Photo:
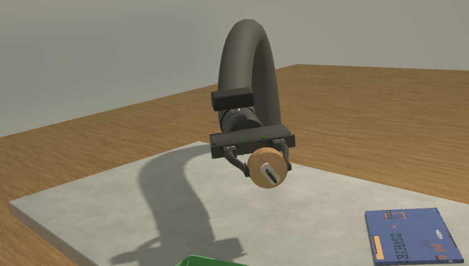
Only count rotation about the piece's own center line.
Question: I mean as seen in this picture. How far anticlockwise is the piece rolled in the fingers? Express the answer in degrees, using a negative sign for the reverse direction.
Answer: 32
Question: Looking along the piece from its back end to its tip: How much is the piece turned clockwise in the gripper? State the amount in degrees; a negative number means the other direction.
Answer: 32
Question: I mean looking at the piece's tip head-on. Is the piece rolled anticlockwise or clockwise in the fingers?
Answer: anticlockwise
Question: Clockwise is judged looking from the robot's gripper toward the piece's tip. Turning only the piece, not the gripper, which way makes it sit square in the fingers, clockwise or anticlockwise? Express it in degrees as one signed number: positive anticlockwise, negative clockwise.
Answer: 32
